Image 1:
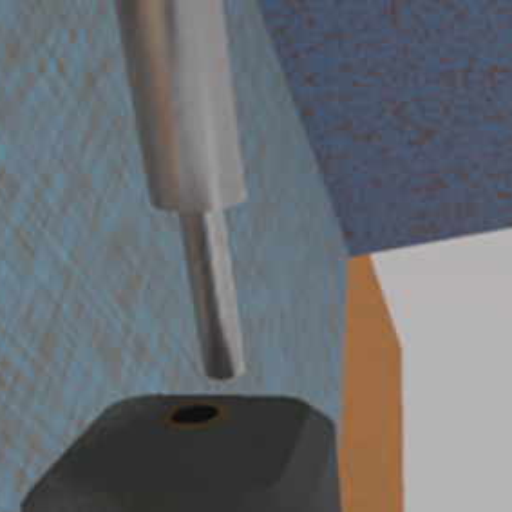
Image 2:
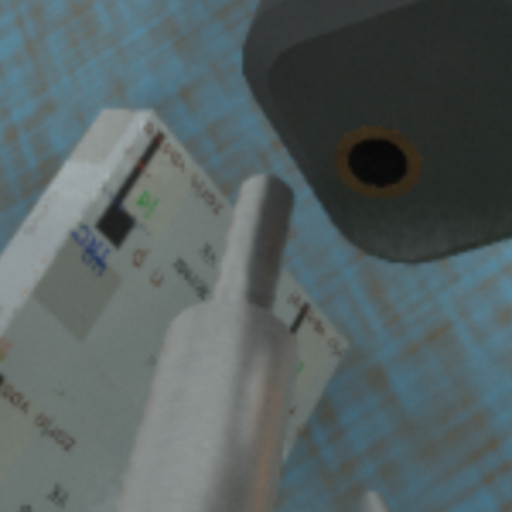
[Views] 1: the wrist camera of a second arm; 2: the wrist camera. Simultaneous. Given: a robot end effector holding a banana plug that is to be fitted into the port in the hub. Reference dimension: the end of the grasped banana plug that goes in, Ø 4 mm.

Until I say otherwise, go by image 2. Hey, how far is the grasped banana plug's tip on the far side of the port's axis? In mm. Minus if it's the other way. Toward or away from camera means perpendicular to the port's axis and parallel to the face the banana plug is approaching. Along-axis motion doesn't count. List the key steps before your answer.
Image 2: leading end at (268, 193), port at (378, 162)
Image 1: leading end at (225, 375), port at (194, 414)
Let g be the gap along the axis, d the offset away from image 2's camera, and s the offset to the right in image 2
s ≈ -6.9 mm
In image 2 it looks 4.0 mm out along the axis: 0.59 g + 0.81 d + 0.04 s = 4.0
In image 1 it looks 3.5 mm out along the axis: 0.91 g + 0.37 d - 0.2 s = 3.5
Solving: g = 0.3 mm, d = 5.1 mm
Answer: +5.1
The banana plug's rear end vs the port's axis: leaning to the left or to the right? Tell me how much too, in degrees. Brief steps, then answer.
Leading end at (268, 193)
30 mm back along its center line: (201, 487)
If it were straight, that would be at (170, 504)
The difference has a component of 26.2 px to the right
At about 18.04 px/mm, that's 26.2 / 18.04 = 1.5 mm
Its rear end leans asin(1.5 / 30) = 3° that way, so its leading end points to the left
Answer: right, 3°
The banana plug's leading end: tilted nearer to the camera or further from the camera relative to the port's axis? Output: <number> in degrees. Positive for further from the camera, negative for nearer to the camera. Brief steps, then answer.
If it were straight, the banana plug would be seen about 38° from end-on
It's seen about 35° from end-on
Its rear end leans 38 - 35 = 3° nearer to the camera, so its leading end points further from the camera
Answer: +3
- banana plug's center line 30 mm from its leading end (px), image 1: (177, 53)
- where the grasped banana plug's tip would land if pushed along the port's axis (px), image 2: (268, 191)
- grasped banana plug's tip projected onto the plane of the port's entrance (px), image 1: (225, 377)
